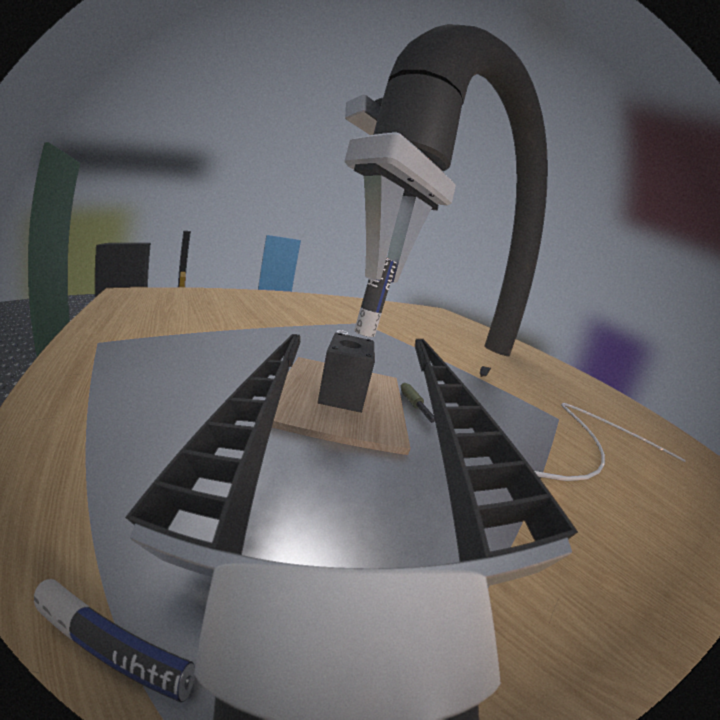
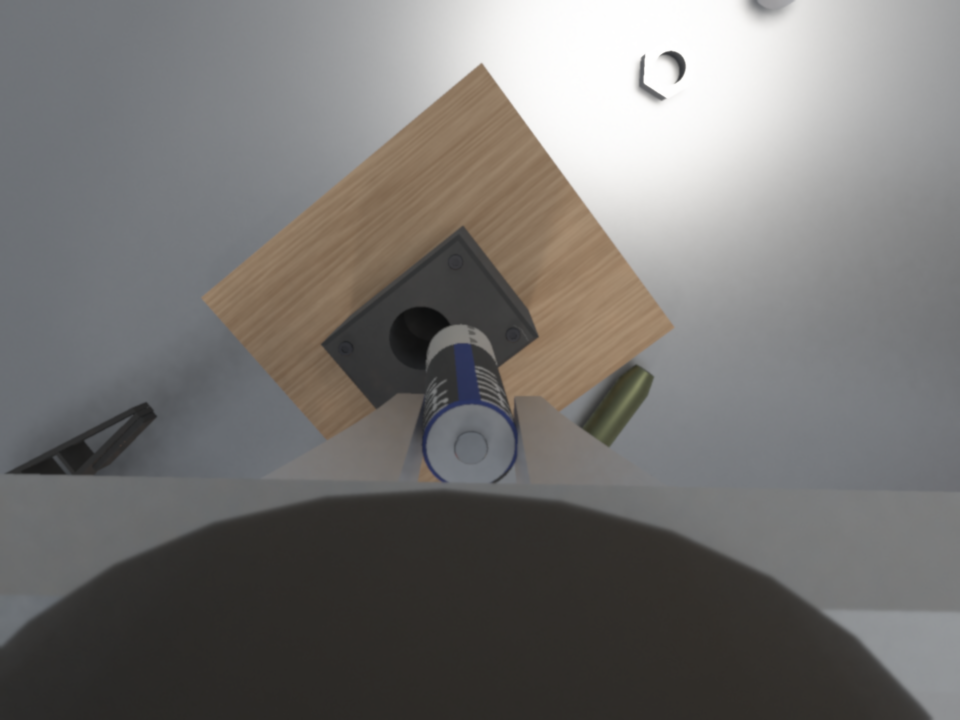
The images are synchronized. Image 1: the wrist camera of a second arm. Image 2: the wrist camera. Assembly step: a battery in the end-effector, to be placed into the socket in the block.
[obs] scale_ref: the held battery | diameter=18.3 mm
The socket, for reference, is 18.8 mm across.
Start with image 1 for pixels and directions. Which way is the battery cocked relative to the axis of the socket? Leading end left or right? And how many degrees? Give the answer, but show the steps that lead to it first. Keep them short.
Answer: Leading end at (364, 333)
30 mm back along its center line: (374, 299)
If it were straight, that would be at (372, 299)
The difference has a component of 2.0 px right
At about 1.22 px/mm, that's 2.0 / 1.22 = 1.6 mm
Its tail end leans asin(1.6 / 30) = 3° that way, so its leading end points left
Answer: Left, 3°
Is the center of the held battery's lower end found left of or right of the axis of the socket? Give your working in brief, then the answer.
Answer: Leading end at (364, 333), socket at (350, 344)
Gap along the axis ≈ 9.7 mm
Pushed straight in, it lands at (361, 344)
Its miss has a component of 11.0 px right
Scale that way ≈ 1.18 px/mm
Offset = 11.0 / 1.18 = 9.3 mm
Answer: Right
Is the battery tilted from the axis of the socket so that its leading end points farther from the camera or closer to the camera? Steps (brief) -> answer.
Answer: If it were straight, the battery would be seen about 75° from end-on
It's seen about 77° from end-on
Its tail end leans 77 - 75 = 2° farther from the camera, so its leading end points closer to the camera
Answer: Closer
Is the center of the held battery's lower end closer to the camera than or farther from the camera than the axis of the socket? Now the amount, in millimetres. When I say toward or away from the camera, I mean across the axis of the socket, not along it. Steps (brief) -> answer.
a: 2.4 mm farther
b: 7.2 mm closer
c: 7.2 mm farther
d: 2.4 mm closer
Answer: Image 1: leading end at (364, 333), socket at (350, 344)
Image 2: leading end at (460, 356), socket at (421, 338)
Let g be the gap along the axis, d the offset away from image 1's camera, and s the offset to the right in image 1
s ≈ 9.3 mm
In image 1 it looks 11.4 mm out along the axis: 0.95 g + 0.31 d - 0.01 s = 11.4
In image 2 it looks 0.8 mm out along the axis: 0.23 g - 0.84 d + 0.5 s = 0.8
Solving: g = 9.7 mm, d = 7.2 mm
Answer: c
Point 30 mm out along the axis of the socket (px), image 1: (358, 309)
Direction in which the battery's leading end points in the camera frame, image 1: [-0.27, 0.91, 0.32]
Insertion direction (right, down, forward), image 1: [-0.21, 0.91, 0.35]
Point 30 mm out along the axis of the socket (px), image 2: (411, 363)
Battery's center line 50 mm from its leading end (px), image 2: (467, 418)
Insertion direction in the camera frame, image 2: [0.00, -0.24, 0.97]
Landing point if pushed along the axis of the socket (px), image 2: (461, 348)
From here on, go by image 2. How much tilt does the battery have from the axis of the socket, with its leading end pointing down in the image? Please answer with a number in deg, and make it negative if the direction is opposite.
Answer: -1
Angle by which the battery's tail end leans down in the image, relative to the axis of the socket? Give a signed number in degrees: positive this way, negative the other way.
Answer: 1
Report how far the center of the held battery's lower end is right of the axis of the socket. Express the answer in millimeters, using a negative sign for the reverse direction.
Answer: 11.4
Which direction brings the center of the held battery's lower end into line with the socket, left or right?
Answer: Left
